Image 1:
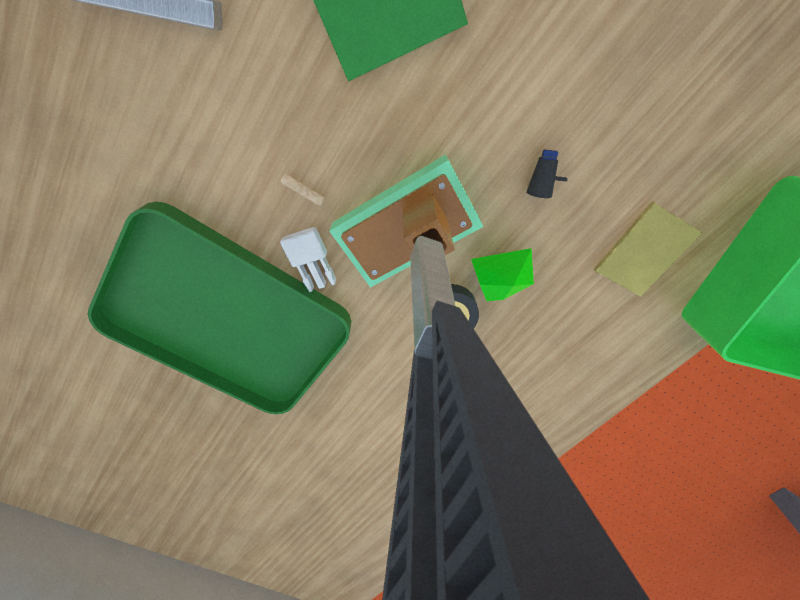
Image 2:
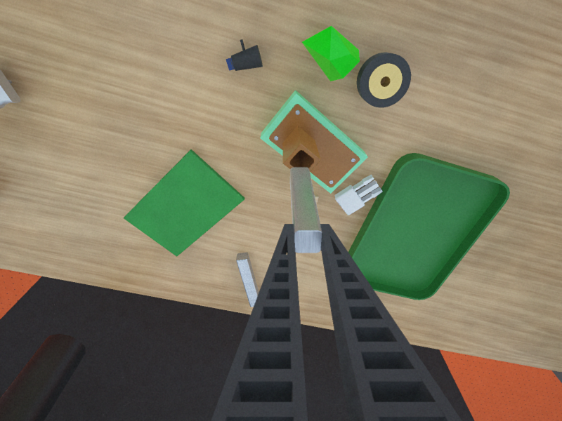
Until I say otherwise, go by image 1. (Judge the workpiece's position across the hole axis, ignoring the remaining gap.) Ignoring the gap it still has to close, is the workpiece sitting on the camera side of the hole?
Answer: Yes
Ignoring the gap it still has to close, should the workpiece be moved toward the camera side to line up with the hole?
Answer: No
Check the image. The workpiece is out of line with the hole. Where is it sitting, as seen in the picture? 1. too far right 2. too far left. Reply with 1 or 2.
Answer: 2
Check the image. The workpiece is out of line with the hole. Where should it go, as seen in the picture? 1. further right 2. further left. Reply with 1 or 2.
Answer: 1
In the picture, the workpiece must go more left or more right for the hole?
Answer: More right
